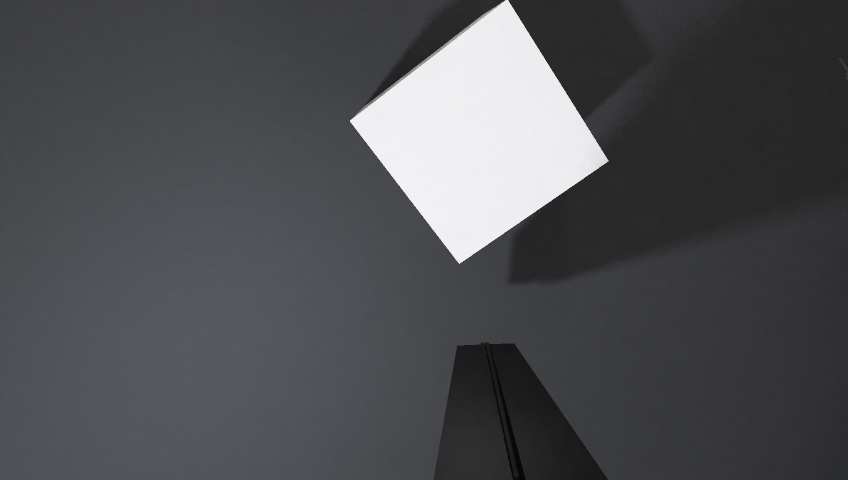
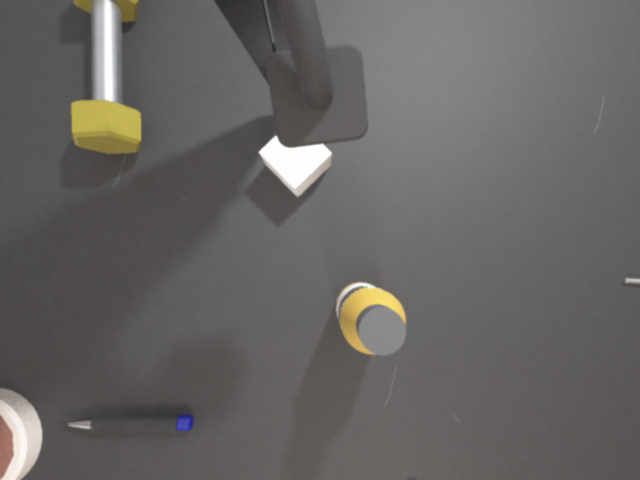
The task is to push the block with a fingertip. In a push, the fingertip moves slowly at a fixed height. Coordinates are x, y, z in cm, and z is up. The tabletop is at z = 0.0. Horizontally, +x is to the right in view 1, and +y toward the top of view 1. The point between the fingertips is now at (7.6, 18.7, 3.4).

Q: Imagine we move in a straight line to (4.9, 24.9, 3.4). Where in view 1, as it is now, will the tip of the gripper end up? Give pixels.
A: (379, 136)

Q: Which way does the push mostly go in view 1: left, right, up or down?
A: up

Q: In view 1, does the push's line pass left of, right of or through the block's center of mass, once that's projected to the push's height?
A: Left of it

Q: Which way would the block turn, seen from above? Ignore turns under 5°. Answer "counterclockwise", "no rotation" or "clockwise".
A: clockwise

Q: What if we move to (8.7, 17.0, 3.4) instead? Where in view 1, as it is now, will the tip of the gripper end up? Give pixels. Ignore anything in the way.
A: (518, 413)

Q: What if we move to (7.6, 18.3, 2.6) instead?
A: (480, 357)

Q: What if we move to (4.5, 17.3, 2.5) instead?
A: (373, 388)

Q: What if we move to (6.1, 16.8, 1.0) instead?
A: (425, 372)
